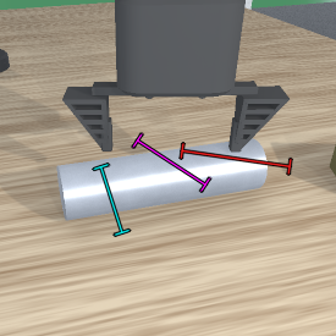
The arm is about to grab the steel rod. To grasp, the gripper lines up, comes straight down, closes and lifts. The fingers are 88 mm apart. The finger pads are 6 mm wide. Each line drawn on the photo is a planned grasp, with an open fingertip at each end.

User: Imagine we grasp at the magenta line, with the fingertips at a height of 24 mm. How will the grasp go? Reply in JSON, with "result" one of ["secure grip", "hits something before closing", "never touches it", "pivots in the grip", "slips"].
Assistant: {"result": "slips"}
